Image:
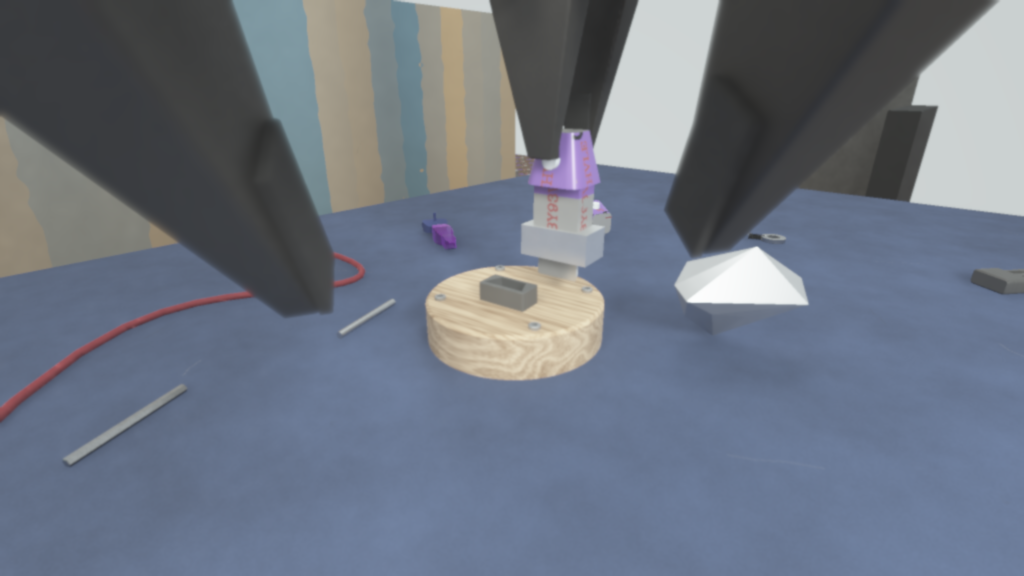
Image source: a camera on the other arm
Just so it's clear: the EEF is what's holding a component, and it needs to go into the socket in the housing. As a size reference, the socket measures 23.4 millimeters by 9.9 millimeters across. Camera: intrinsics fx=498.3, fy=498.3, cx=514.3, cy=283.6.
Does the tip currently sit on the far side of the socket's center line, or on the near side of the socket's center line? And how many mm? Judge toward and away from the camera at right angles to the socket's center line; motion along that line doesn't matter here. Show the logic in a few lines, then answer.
Tip at (560, 274), socket at (508, 283)
Gap along the axis ≈ 0.1 mm
Pushed straight in, it lands at (560, 275)
Its miss has a component of 8.8 px to the far side
Scale that way ≈ 0.7 px/mm
Offset = 8.8 / 0.7 = 12.6 mm
Answer: Far side, 12.6 mm

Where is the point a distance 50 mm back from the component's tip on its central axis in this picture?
(564, 180)

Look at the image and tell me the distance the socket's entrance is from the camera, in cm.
25.6 cm

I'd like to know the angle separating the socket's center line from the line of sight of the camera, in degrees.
68°

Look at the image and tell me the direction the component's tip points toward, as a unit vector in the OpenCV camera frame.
[0.00, 0.93, 0.38]
